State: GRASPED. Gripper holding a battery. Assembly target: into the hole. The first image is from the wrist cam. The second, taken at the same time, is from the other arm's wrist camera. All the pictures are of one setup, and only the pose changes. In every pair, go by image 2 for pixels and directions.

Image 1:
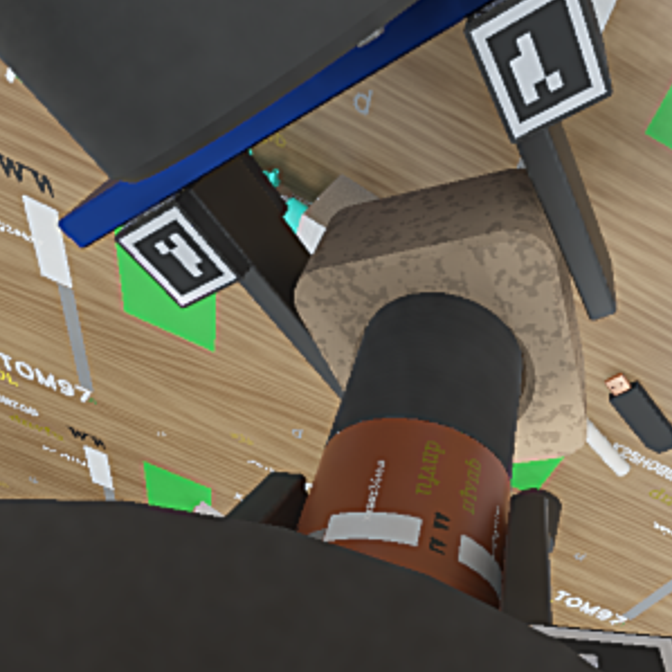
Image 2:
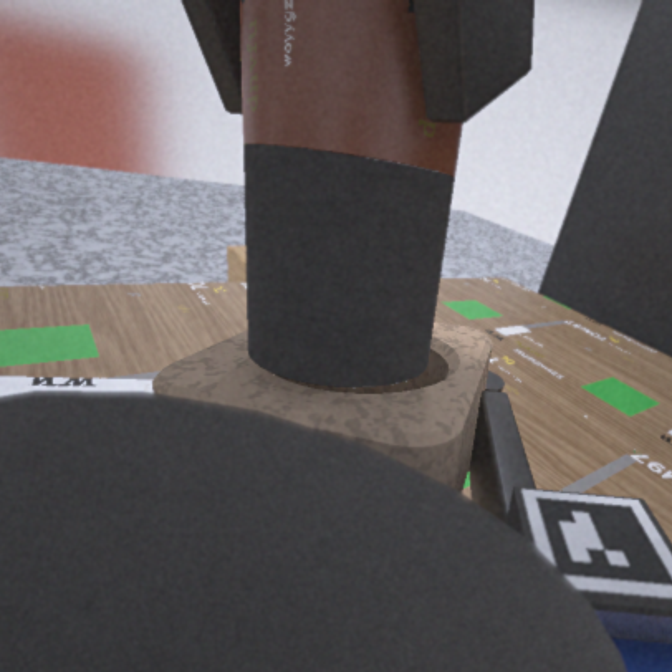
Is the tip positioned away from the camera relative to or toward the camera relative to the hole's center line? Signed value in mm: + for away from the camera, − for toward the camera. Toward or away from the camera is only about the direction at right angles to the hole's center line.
-4.9
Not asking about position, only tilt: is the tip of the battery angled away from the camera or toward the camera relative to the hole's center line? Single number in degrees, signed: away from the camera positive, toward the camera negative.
-2
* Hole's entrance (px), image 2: (362, 351)
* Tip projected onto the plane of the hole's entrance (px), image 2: (341, 359)
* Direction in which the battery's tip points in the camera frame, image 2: [-0.13, 0.91, 0.39]

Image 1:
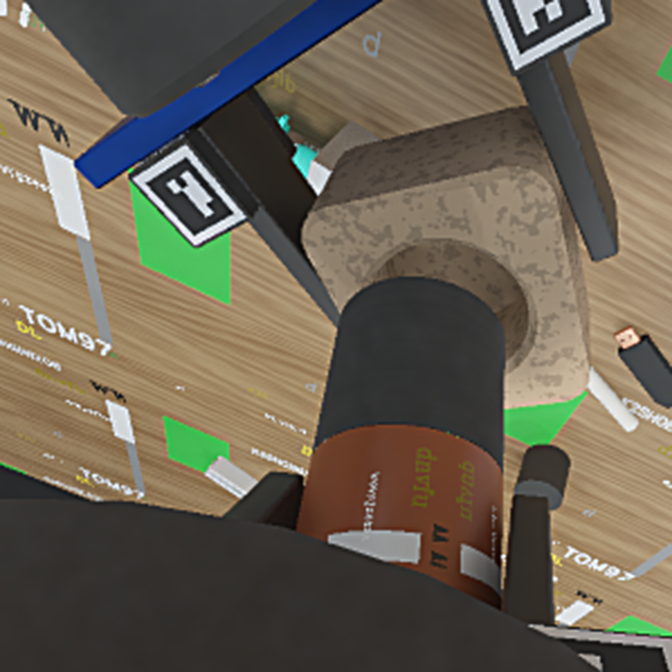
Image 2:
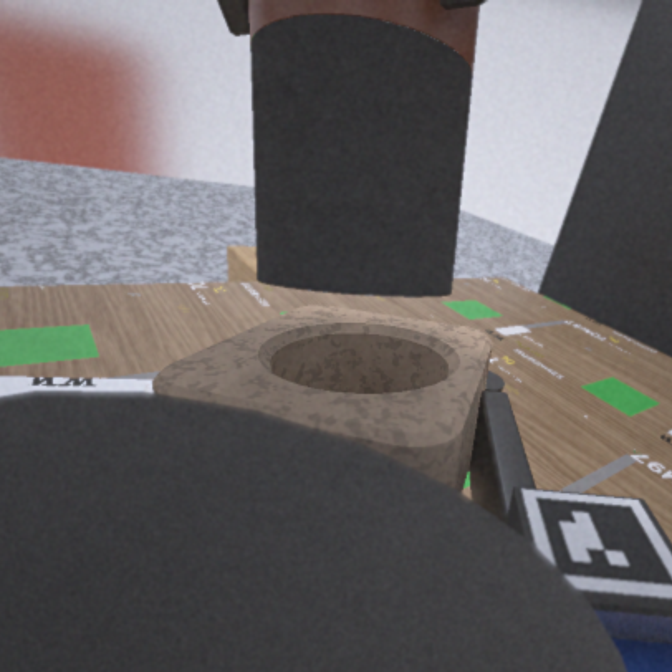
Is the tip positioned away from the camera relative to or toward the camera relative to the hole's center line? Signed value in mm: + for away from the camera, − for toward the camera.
-6.3
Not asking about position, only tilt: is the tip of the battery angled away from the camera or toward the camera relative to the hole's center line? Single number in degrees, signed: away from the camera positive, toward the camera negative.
-8
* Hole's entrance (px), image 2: (362, 351)
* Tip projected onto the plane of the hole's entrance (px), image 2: (355, 362)
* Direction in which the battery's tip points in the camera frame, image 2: [-0.08, 0.95, 0.29]
